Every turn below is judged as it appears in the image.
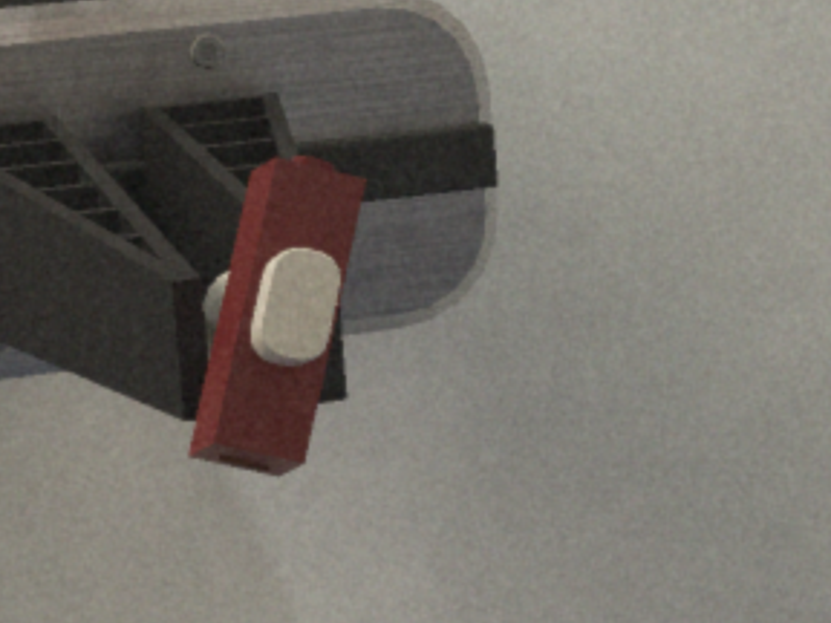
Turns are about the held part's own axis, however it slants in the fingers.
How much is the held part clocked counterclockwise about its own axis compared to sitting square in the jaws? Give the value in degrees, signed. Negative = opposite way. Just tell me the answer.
-20
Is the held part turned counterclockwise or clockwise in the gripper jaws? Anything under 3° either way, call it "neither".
clockwise
